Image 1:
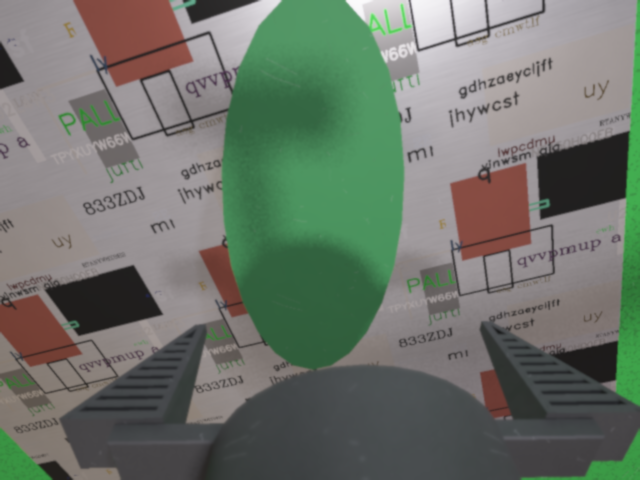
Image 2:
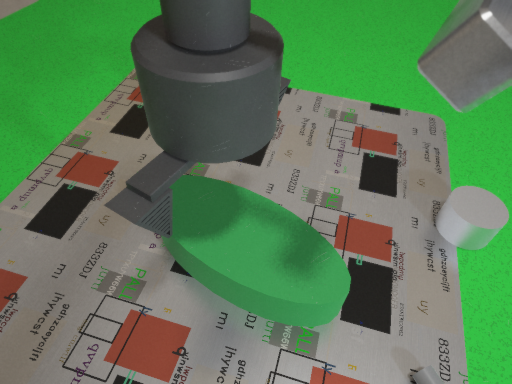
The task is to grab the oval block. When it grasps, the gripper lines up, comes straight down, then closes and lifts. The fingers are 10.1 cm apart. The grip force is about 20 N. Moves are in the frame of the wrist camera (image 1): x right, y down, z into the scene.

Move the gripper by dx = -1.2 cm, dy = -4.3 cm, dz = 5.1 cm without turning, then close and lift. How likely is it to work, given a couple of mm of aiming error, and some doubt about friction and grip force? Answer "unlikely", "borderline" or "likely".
likely

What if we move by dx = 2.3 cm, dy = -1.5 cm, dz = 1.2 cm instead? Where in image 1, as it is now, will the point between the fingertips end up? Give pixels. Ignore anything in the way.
(400, 283)

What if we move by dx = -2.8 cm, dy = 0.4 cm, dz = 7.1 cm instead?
(283, 308)
